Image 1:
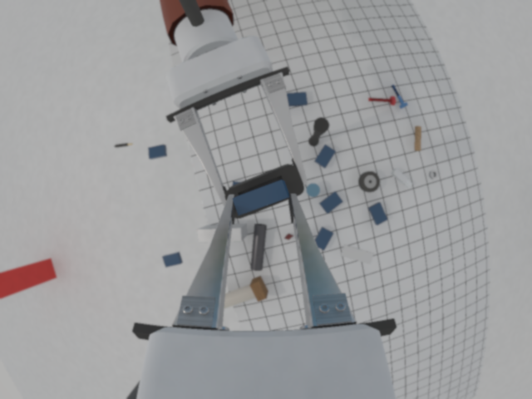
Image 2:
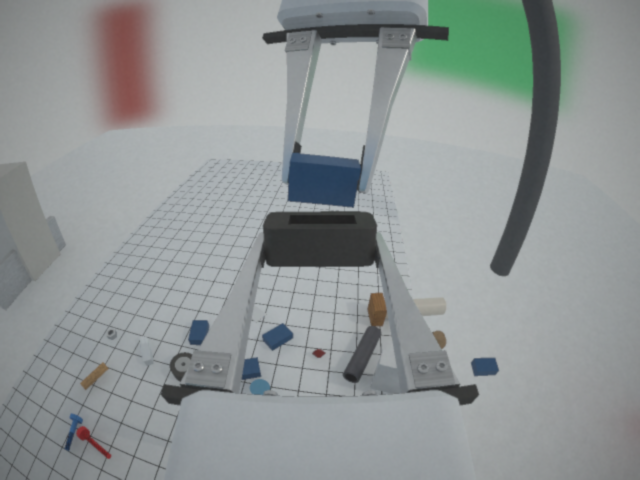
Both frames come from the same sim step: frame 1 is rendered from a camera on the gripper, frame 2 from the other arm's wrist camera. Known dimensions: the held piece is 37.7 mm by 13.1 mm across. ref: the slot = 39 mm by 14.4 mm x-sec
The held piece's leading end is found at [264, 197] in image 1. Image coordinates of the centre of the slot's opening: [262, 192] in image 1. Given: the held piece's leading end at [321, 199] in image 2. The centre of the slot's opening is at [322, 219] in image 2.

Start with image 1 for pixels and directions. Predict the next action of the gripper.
Swing the held piece's rear end 9.4° right and 8.3° down in the image, pivoting on its leading end. Shift the held piece 2 mm left and 2 mm up in the image. Then push it straight in.
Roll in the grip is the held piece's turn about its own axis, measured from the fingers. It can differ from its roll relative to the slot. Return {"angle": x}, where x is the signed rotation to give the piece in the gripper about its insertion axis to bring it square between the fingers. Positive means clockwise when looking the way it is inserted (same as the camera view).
{"angle": 19.3}
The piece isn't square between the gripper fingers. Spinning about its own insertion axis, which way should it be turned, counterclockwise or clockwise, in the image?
clockwise
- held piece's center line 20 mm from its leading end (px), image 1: [260, 197]
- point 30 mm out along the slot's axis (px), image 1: [262, 198]
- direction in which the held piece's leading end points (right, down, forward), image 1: [0.14, -0.03, 0.99]
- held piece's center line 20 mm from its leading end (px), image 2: [324, 167]
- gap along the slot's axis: 12 mm
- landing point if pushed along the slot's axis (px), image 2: [321, 217]
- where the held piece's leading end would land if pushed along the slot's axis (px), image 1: [264, 194]
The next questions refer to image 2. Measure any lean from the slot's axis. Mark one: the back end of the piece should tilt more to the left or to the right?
left
